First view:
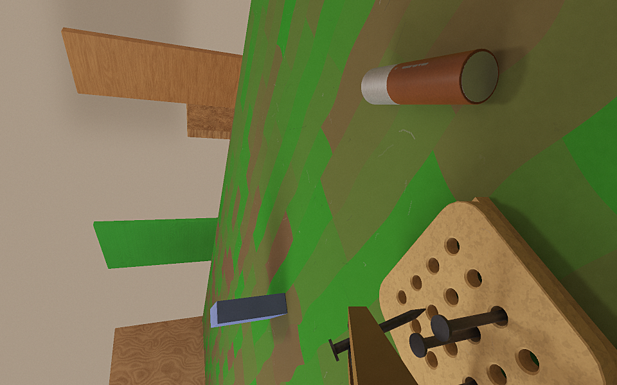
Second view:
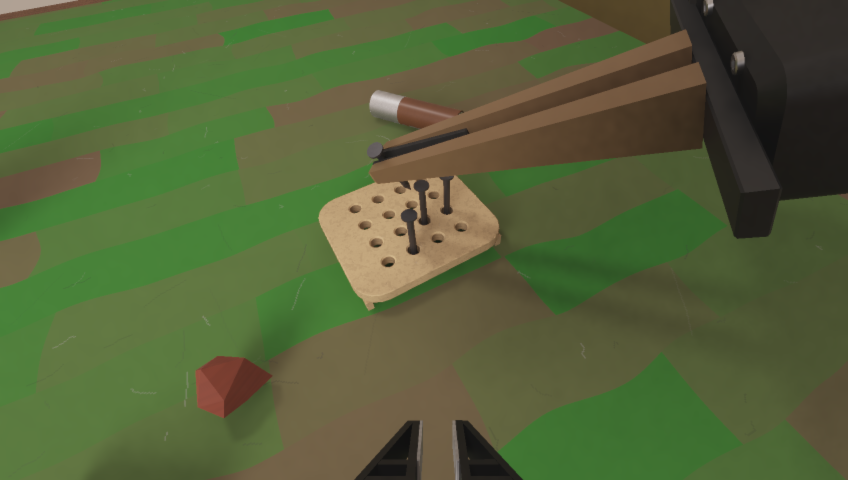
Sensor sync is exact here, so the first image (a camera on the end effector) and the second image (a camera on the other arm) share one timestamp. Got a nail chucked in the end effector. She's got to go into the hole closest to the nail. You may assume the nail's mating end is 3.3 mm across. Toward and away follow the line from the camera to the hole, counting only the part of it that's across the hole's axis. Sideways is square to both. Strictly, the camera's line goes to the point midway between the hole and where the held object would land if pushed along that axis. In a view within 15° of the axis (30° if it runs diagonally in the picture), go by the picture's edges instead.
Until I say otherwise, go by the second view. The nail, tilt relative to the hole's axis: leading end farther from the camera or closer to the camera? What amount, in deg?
farther, 15°

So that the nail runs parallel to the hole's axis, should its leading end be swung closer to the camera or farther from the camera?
closer

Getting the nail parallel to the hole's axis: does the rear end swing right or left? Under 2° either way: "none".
right

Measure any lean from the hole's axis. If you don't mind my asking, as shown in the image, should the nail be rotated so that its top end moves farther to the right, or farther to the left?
Its top end should move 21° farther to the right.

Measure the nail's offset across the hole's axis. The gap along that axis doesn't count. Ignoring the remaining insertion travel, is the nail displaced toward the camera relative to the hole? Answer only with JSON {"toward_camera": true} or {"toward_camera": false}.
{"toward_camera": true}

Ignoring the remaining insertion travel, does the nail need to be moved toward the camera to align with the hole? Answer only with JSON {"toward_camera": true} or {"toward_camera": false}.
{"toward_camera": false}
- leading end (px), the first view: [425, 308]
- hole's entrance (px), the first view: [450, 296]
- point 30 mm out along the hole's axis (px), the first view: [382, 307]
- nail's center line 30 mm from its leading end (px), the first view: [347, 343]
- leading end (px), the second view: [410, 189]
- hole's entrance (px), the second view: [412, 203]
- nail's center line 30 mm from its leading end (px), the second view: [381, 157]
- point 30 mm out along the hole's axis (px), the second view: [406, 158]
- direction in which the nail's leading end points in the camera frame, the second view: [0.37, 0.33, 0.87]
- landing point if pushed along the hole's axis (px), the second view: [412, 207]
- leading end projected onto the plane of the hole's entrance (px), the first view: [453, 304]
